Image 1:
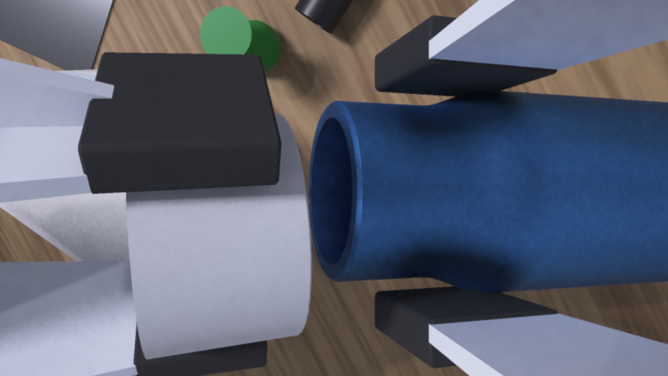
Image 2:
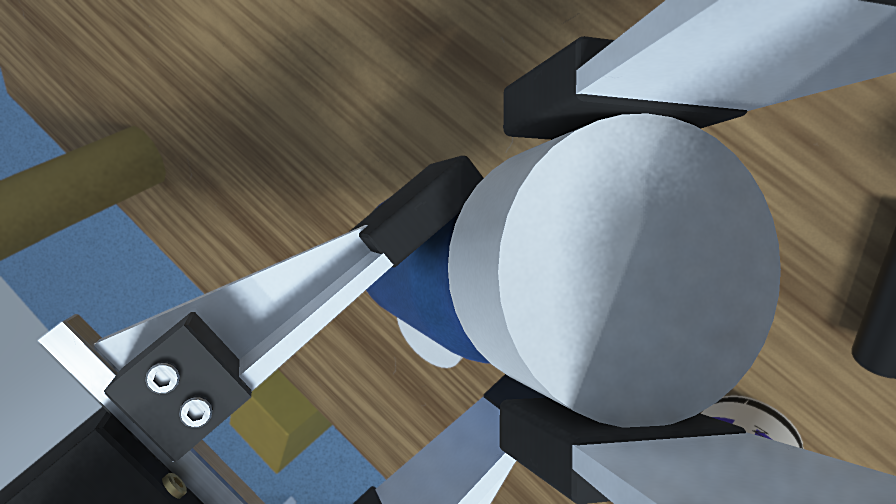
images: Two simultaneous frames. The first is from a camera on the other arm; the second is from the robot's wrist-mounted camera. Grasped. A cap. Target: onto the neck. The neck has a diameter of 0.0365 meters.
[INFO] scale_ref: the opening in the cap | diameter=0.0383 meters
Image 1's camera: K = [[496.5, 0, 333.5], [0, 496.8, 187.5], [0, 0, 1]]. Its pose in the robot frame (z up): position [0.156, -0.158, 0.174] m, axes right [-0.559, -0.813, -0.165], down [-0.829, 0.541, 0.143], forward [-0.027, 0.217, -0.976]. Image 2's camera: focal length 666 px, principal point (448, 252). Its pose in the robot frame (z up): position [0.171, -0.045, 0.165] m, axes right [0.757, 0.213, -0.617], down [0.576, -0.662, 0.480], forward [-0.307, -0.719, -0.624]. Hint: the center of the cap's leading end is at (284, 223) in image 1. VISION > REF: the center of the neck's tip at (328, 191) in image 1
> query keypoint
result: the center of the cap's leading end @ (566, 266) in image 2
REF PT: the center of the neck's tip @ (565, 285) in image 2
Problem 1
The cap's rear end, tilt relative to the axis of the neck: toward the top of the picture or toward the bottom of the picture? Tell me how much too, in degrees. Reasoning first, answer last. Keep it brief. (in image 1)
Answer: Leading end at (284, 223)
20 mm back along its center line: (178, 233)
If it were straight, that would be at (177, 225)
The difference has a component of 8.0 px toward the bottom of the picture
At about 5.42 px/mm, that's 8.0 / 5.42 = 1.5 mm
Its rear end leans asin(1.5 / 20) = 4° that way, so its leading end points toward the top of the picture
=> Down, 4°
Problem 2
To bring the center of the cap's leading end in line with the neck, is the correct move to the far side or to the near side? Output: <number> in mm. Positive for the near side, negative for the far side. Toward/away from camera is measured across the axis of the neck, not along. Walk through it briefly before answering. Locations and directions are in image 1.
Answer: Image 1: leading end at (284, 223), neck at (328, 191)
Image 2: leading end at (566, 266), neck at (565, 285)
Let g be the gap along the axis, d the offset away from image 1's camera, and s the offset downward in image 1
s ≈ 6.3 mm
In image 1 it looks 8.8 mm out along the axis: 0.96 g + 0.27 d - 0.01 s = 8.8
In image 2 it looks -3.1 mm across the axis (down is positive): -0.8 d - 0.59 s = -3.1
Solving: g = 9.4 mm, d = -0.8 mm
=> -0.8
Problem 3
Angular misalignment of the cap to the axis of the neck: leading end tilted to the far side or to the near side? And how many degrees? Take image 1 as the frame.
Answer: 0°
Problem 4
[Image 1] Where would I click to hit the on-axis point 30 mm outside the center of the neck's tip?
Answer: (174, 190)
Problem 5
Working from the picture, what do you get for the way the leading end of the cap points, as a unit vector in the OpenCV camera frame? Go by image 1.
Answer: [0.95, -0.07, 0.29]
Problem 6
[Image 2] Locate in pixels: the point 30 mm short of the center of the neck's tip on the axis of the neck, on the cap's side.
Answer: (660, 304)
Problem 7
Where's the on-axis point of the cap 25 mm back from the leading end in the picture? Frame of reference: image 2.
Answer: (642, 270)
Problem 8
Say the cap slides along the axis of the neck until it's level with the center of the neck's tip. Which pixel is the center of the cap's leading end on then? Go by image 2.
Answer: (542, 263)
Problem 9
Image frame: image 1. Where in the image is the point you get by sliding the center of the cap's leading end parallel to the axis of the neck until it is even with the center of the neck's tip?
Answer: (330, 222)
